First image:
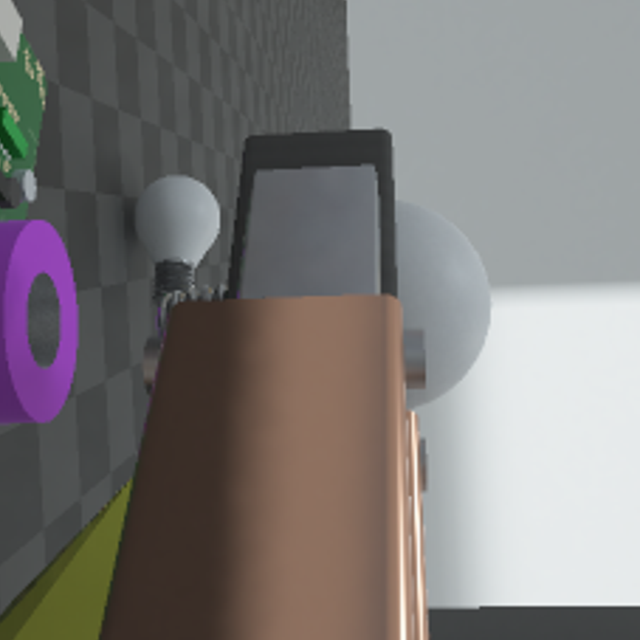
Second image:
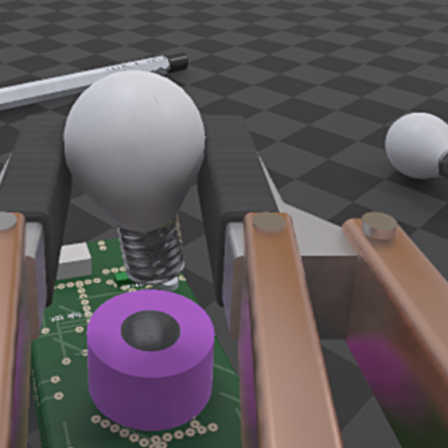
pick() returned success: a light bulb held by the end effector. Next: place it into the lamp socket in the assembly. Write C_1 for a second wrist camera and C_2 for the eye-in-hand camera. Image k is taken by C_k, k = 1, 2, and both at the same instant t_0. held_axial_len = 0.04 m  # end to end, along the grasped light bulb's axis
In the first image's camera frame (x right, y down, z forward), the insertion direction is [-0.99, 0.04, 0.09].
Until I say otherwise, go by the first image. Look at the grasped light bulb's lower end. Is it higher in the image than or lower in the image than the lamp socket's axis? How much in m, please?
Lower, 0.003 m
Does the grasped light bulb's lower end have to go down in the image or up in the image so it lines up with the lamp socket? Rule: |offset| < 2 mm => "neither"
Up
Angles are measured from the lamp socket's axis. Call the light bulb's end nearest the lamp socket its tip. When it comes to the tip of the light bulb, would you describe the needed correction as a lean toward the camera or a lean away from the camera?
Toward
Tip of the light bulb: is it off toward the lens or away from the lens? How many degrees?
Away from the lens, 6°
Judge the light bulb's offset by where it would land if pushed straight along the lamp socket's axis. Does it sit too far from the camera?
No.
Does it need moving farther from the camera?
Yes.
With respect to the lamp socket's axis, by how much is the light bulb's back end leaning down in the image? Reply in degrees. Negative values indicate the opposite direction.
-7
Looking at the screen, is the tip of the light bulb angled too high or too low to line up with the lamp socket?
Too low
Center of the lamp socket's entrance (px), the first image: [44, 320]
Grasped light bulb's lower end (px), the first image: [172, 338]
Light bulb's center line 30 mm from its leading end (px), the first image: [406, 301]
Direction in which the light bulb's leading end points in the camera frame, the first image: [-0.97, 0.16, 0.18]
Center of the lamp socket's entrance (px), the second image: [150, 329]
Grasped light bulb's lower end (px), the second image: [155, 268]
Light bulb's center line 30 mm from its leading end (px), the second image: [132, 126]
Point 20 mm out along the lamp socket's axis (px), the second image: [151, 246]
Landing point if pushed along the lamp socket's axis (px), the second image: [154, 340]
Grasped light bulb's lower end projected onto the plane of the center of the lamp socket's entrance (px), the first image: [41, 342]
